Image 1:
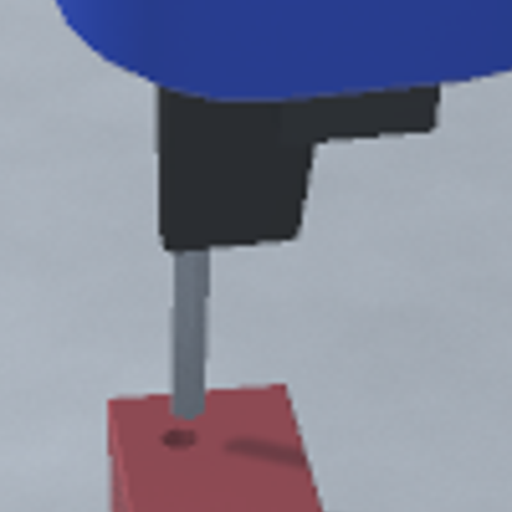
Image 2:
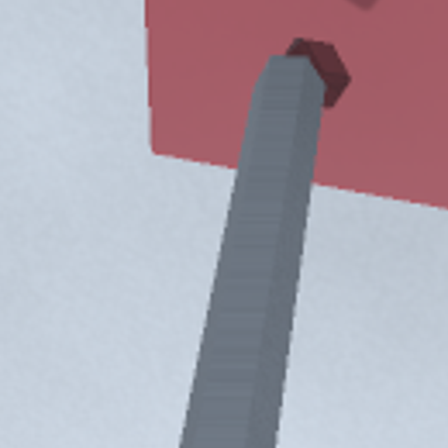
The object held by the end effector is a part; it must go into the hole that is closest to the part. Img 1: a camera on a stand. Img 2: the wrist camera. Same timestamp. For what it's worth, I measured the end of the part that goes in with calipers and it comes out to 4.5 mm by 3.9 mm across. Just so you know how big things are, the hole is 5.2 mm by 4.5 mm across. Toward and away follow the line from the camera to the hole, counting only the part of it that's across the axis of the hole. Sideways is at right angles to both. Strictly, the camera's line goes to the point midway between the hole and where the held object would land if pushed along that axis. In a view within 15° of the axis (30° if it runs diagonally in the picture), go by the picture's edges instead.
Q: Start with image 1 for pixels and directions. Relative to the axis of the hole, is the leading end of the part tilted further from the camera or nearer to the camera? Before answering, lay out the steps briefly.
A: If it were straight, the part would be seen about 60° from end-on
It's seen about 44° from end-on
Its tail end leans 60 - 44 = 16° nearer to the camera, so its leading end points further from the camera
Answer: Further

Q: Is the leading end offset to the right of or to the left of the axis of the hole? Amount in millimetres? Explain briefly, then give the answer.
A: Leading end at (187, 408), hole at (180, 438)
Gap along the axis ≈ 4.2 mm
Pushed straight in, it lands at (187, 437)
Its miss has a component of 7.9 px to the right
Scale that way ≈ 7.93 px/mm
Offset = 7.9 / 7.93 = 1.0 mm
Answer: Right, 1.0 mm

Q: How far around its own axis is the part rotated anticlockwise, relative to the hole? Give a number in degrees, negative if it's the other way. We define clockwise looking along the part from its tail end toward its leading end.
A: 3
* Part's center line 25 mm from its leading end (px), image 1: (191, 264)
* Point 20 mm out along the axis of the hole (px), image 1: (175, 298)
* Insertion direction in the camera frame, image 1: [0.06, 0.84, 0.54]
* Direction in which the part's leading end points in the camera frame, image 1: [0.02, 0.65, 0.76]
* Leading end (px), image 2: (290, 83)
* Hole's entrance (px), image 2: (313, 73)
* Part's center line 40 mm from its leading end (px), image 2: (231, 424)
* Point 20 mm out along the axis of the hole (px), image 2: (194, 205)
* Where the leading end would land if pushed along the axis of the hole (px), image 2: (312, 58)
